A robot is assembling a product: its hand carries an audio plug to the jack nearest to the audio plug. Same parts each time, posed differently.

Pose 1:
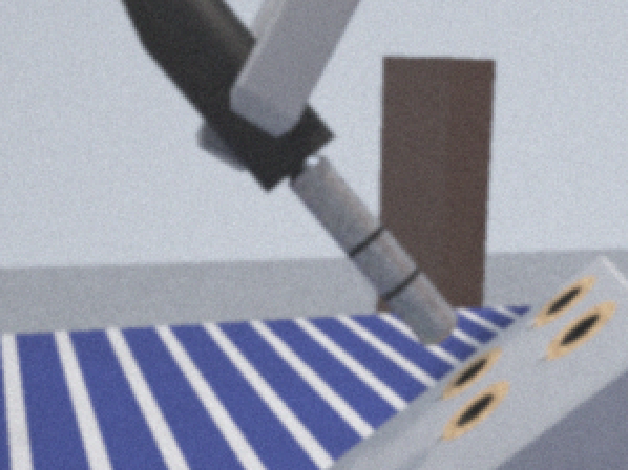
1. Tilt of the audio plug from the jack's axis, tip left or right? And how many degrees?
0°
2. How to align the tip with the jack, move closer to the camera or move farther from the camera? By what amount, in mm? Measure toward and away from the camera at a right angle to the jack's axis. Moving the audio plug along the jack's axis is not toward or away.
1.4 mm farther
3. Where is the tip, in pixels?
x=444, y=335

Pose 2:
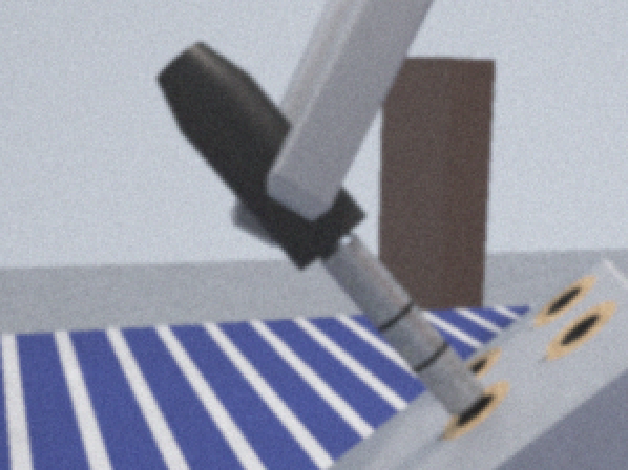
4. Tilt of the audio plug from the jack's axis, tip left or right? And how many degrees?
0°
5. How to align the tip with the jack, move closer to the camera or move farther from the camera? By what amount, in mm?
0.0 mm
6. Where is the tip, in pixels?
x=471, y=405
